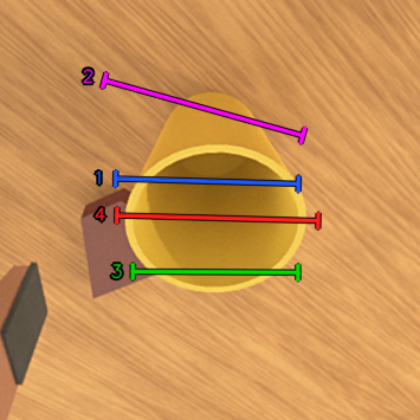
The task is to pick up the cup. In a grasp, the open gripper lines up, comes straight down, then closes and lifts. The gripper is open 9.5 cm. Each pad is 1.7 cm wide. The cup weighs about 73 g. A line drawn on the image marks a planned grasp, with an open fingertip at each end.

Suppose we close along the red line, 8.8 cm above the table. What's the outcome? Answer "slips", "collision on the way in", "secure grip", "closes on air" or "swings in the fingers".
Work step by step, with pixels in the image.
Open fingertips: (116, 215) and (318, 220)
Way in: clear.
The fingers overlap it by 0.6 cm from their tips.
Width at the pads: 8.1 cm
Once gripped, the pads press on it head-on.
Weight: about 73 g
Center of mass: (212, 172), 0.5 cm horizontally from the middle of where it's gripped
The pads can hold that.
Answer: secure grip
